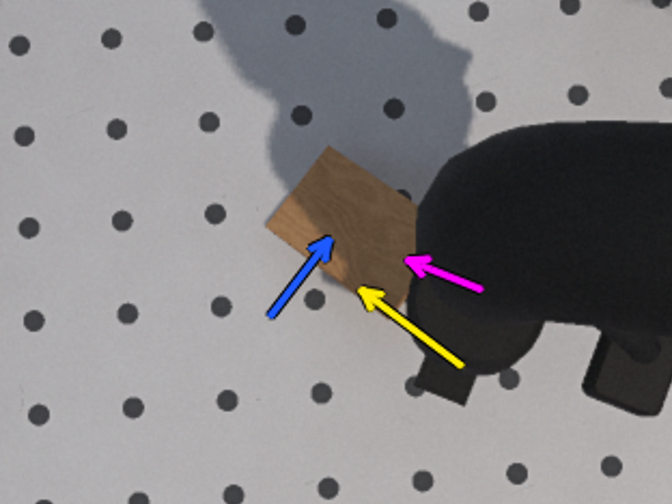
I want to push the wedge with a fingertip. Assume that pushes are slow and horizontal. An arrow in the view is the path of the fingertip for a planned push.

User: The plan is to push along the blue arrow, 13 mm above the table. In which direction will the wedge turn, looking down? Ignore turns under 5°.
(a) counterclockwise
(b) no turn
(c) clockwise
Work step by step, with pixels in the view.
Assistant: The push goes from (271, 315) to (328, 240).
In the view, it goes mostly up.
The center of mass is at (375, 243).
The push's line passes left of the center of mass.
Pushing up, left of the center of mass, turns it clockwise.
Answer: c
